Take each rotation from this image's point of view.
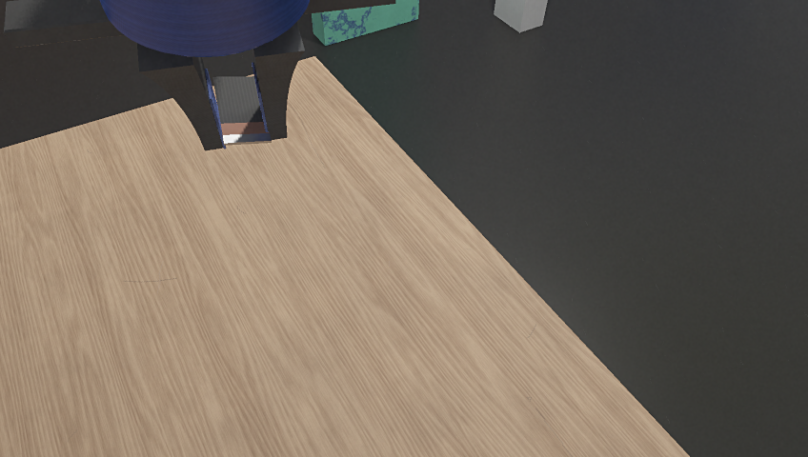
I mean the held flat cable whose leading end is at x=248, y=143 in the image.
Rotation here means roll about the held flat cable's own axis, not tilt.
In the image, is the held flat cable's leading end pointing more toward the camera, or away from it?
Toward
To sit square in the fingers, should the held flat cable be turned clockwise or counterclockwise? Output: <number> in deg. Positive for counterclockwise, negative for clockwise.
+9.5
